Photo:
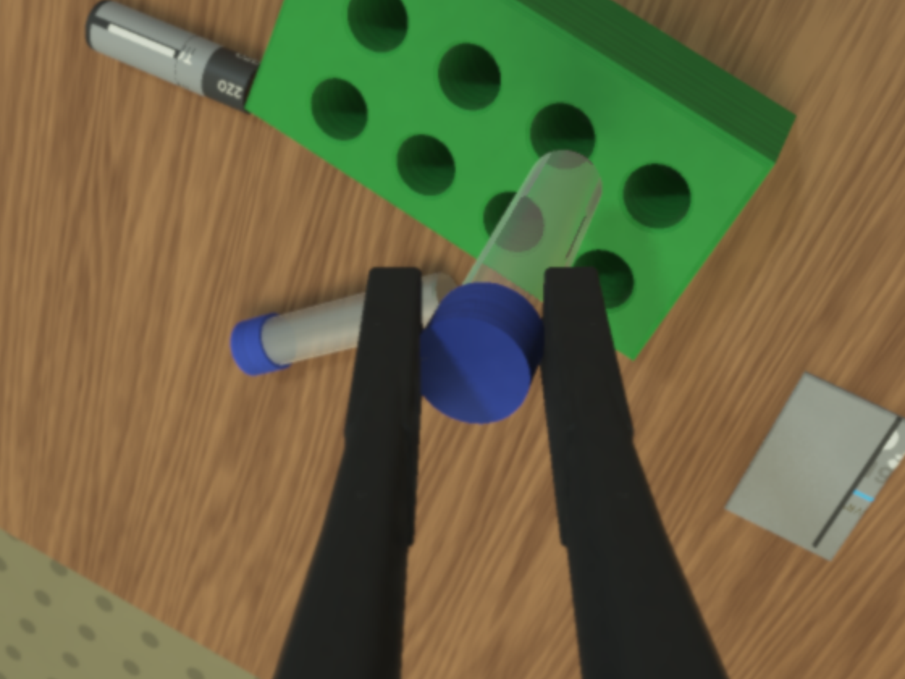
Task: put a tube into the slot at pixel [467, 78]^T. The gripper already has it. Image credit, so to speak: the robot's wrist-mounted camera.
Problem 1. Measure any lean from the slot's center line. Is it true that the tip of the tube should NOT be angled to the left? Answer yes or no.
yes
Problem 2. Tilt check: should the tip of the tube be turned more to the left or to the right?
right
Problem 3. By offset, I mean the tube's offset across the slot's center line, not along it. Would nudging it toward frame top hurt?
No
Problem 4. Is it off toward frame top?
No
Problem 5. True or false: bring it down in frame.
False
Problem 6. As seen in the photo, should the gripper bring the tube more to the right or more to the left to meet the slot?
It should bring it more to the left.
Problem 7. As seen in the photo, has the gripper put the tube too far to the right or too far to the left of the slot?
It has put it too far to the right.
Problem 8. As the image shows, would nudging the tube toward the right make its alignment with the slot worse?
Yes
